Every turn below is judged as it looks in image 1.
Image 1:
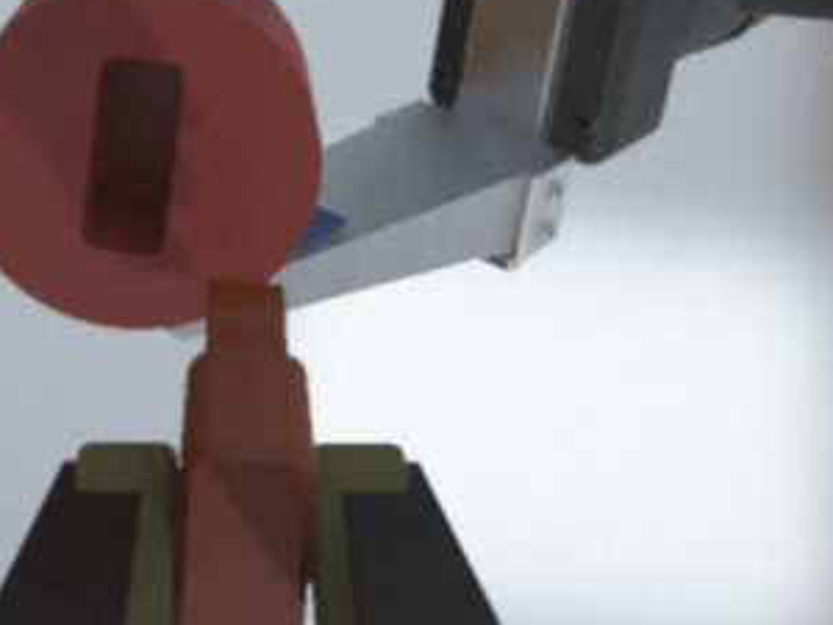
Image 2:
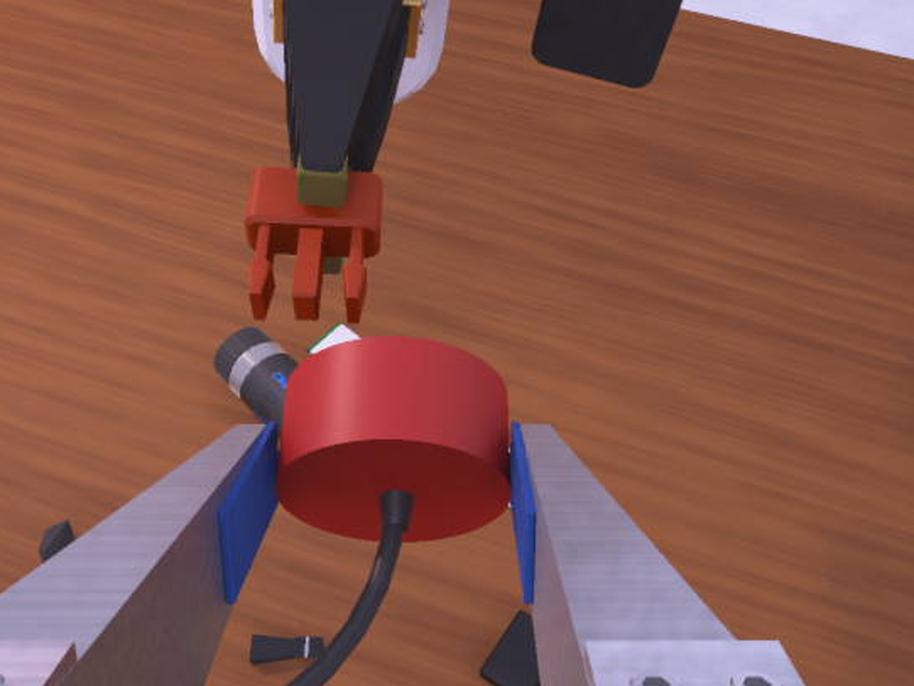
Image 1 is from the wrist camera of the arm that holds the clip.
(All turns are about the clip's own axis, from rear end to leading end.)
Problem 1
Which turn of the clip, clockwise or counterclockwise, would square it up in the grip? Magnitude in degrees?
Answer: Counterclockwise, 3°
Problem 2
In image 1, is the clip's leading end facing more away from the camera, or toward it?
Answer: Away
